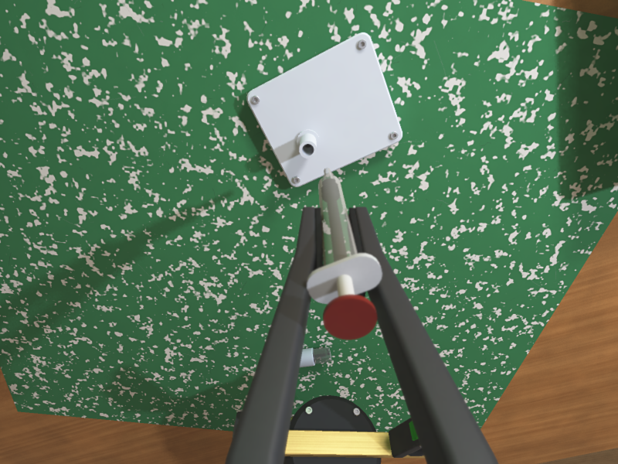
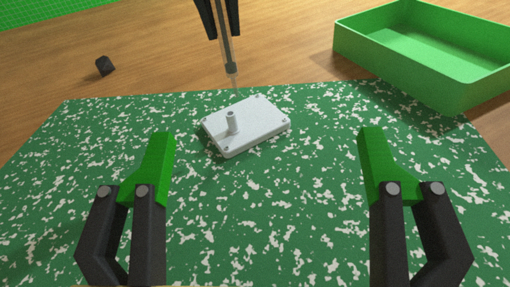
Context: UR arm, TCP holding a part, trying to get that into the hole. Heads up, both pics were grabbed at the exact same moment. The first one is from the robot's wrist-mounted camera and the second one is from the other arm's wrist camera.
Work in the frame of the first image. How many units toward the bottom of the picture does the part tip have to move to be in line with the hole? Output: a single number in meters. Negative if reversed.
-0.005
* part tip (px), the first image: [327, 170]
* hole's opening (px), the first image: [308, 149]
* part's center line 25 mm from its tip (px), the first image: [329, 187]
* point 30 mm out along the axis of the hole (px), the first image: [307, 165]
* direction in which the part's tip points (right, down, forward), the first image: [0.00, -0.47, 0.88]
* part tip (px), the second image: [236, 96]
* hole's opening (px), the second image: [230, 113]
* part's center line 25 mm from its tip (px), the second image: [231, 71]
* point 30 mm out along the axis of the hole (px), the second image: [223, 86]
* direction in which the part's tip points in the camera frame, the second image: [0.12, 0.70, 0.70]
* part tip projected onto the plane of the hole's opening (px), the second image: [240, 115]
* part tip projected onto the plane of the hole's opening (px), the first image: [325, 159]
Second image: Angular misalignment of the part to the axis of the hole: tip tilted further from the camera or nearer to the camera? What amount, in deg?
0°
